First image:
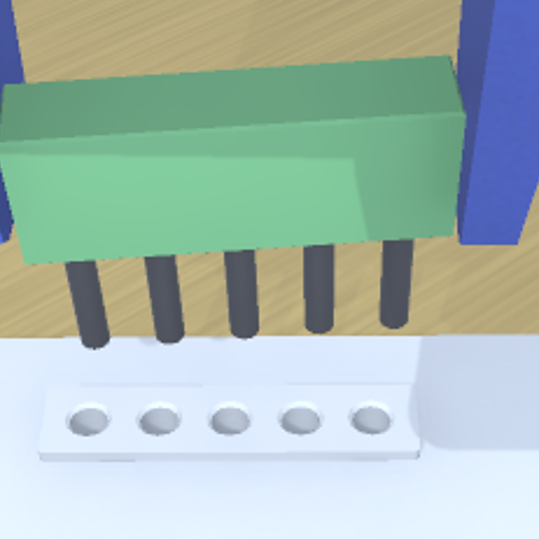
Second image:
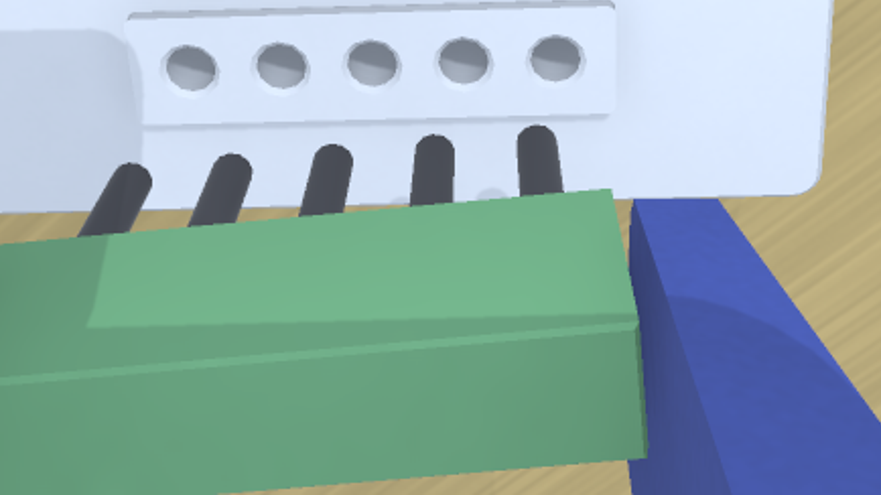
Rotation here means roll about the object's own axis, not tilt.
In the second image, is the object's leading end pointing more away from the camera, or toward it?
away

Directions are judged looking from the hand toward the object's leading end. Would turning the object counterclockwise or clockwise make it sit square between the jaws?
clockwise

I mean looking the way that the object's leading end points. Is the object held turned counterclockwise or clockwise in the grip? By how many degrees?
counterclockwise, 6°
